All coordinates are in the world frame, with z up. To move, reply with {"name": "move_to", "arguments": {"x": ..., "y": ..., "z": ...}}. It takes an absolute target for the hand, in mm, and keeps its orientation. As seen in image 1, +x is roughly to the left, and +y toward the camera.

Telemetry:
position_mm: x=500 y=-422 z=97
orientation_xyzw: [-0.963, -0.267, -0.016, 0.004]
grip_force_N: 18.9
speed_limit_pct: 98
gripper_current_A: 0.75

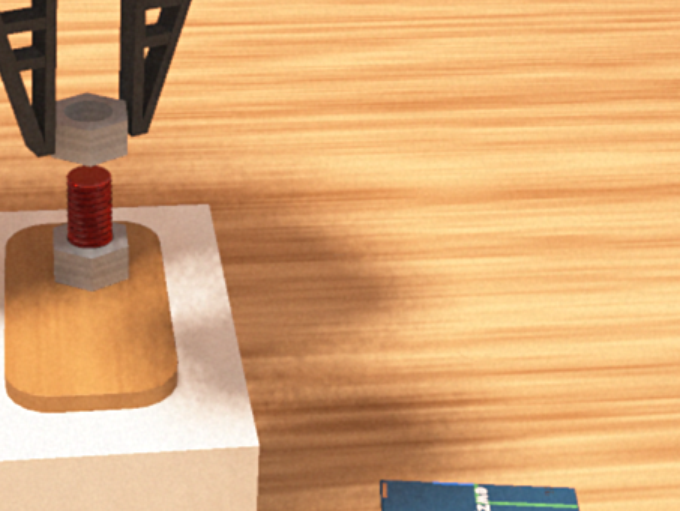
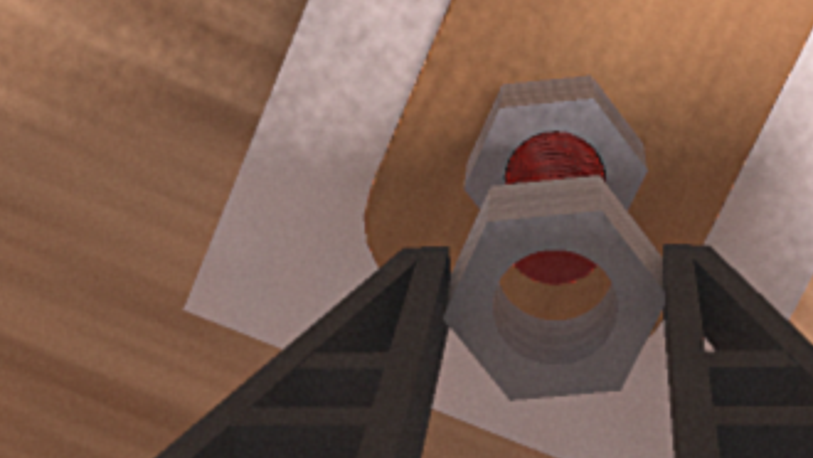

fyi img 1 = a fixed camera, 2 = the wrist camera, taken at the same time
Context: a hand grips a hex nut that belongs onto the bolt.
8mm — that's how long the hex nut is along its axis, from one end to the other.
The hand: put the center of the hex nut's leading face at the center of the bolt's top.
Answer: {"name": "move_to", "arguments": {"x": 500, "y": -422, "z": 90}}
